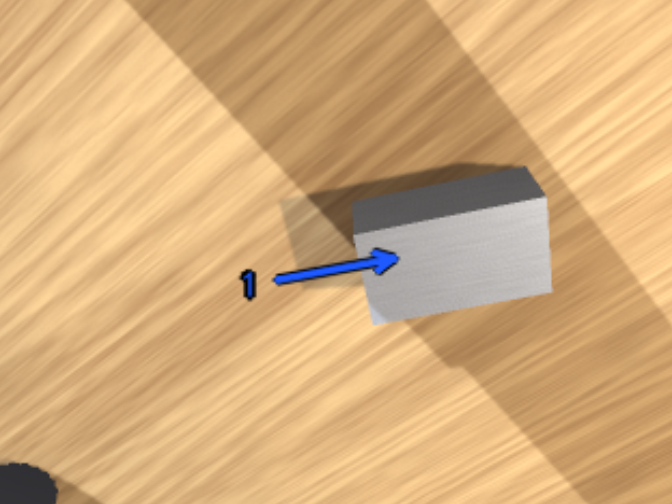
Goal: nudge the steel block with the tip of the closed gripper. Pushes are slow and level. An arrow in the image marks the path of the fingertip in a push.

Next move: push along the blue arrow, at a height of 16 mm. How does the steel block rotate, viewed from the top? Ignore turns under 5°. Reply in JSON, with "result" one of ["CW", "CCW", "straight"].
{"result": "straight"}
